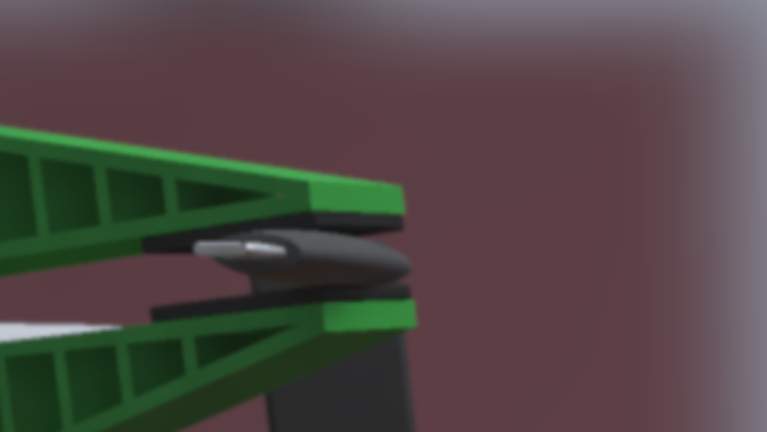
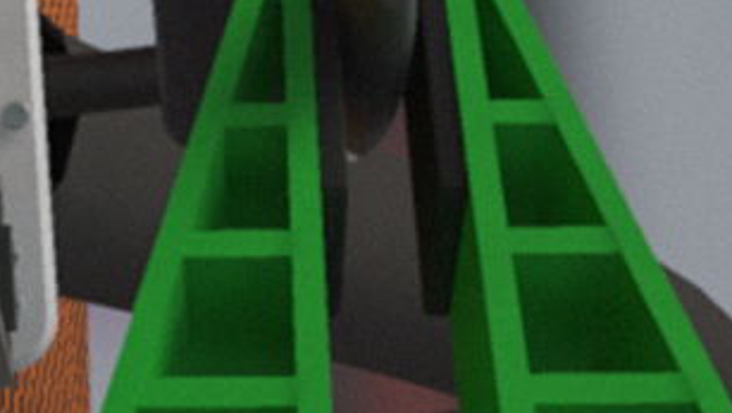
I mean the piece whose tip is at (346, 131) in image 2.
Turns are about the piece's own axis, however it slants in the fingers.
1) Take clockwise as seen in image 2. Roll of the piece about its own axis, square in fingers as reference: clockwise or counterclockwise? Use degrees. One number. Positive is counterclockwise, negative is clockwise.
+6
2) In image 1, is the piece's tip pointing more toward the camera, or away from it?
toward
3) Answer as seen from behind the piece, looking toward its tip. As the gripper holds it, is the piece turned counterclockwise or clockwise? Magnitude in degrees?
counterclockwise, 6°
